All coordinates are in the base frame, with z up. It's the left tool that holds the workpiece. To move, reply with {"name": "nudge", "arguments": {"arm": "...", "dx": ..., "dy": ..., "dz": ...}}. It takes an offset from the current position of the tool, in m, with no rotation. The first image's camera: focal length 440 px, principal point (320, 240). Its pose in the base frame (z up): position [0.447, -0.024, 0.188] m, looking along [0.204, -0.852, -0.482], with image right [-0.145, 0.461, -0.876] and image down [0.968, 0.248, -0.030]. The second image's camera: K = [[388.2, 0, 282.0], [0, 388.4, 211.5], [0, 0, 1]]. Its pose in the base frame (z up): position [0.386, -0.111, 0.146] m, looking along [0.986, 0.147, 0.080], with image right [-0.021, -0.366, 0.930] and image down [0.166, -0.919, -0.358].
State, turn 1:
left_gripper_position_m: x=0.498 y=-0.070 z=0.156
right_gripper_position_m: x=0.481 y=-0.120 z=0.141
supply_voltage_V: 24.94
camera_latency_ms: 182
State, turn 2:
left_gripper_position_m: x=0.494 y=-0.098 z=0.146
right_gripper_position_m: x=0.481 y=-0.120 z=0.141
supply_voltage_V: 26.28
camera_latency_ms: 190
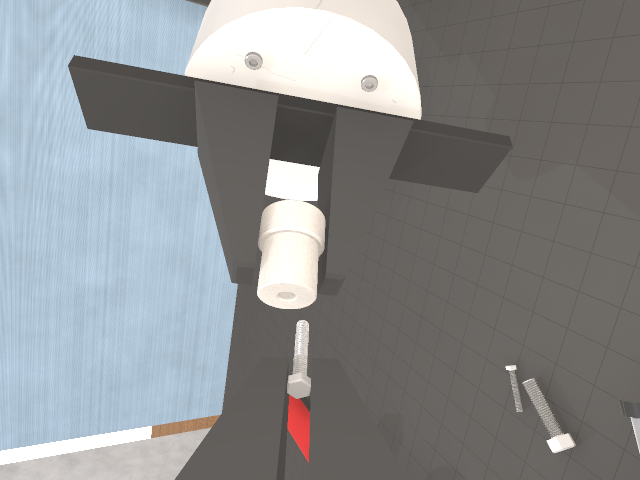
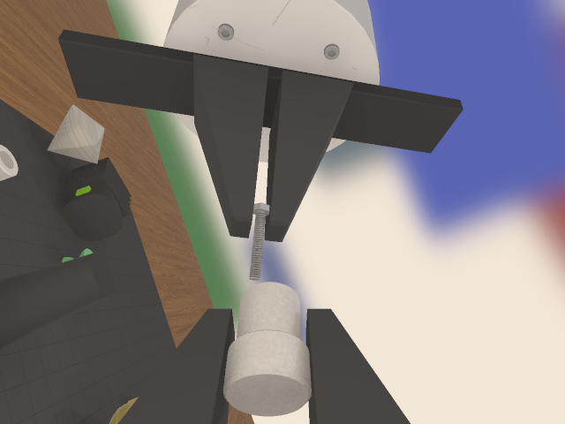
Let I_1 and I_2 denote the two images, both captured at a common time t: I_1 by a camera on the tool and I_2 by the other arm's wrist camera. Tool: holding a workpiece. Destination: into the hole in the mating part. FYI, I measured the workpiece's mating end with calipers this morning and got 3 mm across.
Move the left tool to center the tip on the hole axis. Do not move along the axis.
{"name": "nudge", "arguments": {"arm": "left", "dx": 0.000, "dy": -0.002, "dz": 0.004}}

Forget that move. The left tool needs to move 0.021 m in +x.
{"name": "nudge", "arguments": {"arm": "left", "dx": 0.021, "dy": 0.000, "dz": 0.000}}
